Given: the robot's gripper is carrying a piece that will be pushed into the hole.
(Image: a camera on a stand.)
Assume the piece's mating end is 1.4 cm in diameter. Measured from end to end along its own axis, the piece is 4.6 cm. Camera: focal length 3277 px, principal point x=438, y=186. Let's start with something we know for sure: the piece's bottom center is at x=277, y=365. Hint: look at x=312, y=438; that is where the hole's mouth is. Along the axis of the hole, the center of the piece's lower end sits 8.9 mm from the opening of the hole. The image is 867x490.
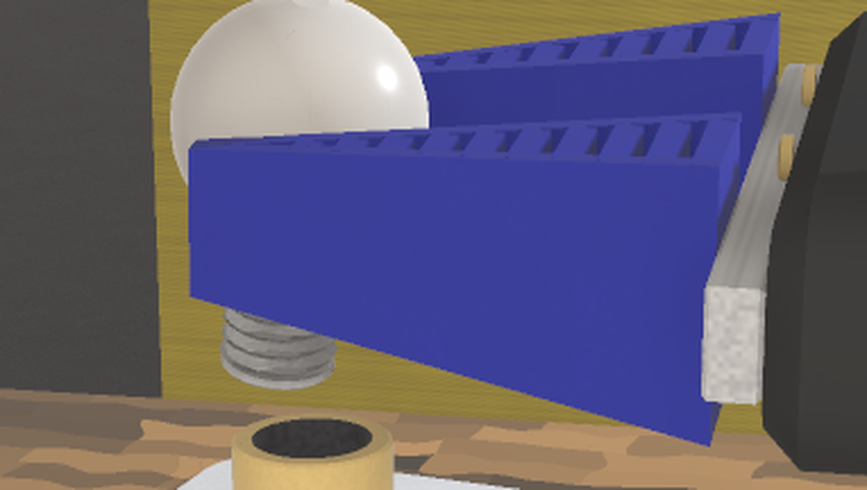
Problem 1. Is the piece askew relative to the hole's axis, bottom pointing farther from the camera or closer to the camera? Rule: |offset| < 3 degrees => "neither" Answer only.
Farther
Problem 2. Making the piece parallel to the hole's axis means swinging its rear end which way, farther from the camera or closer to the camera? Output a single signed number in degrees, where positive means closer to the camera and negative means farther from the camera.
-8
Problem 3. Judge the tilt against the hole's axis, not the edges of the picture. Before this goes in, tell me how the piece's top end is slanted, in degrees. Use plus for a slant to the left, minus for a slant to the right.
-6°
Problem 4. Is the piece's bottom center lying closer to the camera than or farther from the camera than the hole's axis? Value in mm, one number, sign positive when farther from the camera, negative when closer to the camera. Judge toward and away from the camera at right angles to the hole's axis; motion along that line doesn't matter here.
0.9
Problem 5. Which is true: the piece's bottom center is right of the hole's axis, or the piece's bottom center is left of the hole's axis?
Left
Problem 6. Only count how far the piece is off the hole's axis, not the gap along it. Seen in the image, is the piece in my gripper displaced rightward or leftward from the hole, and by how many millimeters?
Leftward, 4.0 mm
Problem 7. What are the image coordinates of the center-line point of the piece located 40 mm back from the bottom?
x=305, y=53
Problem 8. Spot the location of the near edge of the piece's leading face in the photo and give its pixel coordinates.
x=276, y=391
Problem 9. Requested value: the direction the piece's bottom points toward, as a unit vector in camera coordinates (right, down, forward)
[-0.10, 0.92, 0.39]
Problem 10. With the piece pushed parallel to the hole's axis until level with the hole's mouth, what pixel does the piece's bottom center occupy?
x=278, y=436
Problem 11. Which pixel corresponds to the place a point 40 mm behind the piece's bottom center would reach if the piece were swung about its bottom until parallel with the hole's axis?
x=268, y=37
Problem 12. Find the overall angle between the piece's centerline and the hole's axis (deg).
10 degrees
